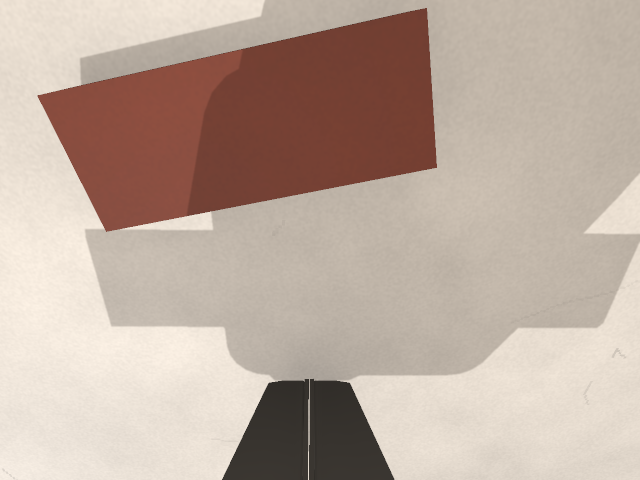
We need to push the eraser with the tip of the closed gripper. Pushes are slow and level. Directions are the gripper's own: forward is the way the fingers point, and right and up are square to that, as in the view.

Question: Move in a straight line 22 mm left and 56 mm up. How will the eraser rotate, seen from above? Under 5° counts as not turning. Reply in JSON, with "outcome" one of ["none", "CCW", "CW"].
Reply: {"outcome": "CW"}
